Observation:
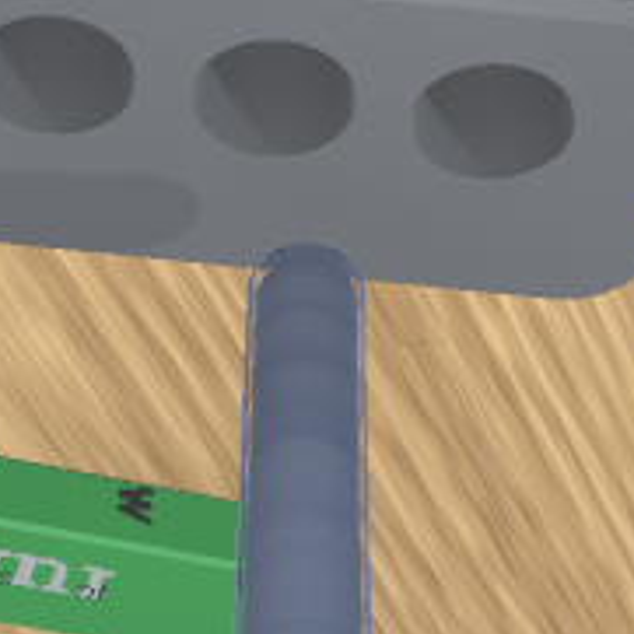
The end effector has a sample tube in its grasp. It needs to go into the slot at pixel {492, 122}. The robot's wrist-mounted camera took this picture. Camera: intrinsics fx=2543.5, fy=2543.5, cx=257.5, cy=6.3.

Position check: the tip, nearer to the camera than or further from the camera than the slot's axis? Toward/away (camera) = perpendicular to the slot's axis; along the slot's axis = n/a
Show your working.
Tip at (306, 284), slot at (492, 122)
Gap along the axis ≈ 7.4 mm
Pushed straight in, it lands at (307, 203)
Its miss has a component of 80.0 px further from the camera
Scale that way ≈ 9.91 px/mm
Offset = 80.0 / 9.91 = 8.1 mm
Answer: further
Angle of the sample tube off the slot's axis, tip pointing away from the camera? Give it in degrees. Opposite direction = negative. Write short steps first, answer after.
If it were straight, the sample tube would be seen about 49° from end-on
It's seen about 40° from end-on
Its tail end leans 49 - 40 = 9° nearer to the camera, so its tip points further from the camera
Answer: 9
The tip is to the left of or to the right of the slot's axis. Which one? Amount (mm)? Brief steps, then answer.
Tip at (306, 284), slot at (492, 122)
Gap along the axis ≈ 7.4 mm
Pushed straight in, it lands at (307, 203)
Its miss has a component of 185.1 px to the left
Scale that way ≈ 14.46 px/mm
Offset = 185.1 / 14.46 = 12.8 mm
Answer: left, 12.8 mm
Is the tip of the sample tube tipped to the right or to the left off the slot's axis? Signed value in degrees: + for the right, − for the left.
-1
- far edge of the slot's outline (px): (490, 178)
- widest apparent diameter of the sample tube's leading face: 106 px
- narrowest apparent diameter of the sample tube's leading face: 81 px
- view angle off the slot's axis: 46 degrees
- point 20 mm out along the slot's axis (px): (503, 353)
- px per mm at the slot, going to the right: 14.7
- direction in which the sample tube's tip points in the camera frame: [0.02, -0.56, 0.83]
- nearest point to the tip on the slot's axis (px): (496, 203)
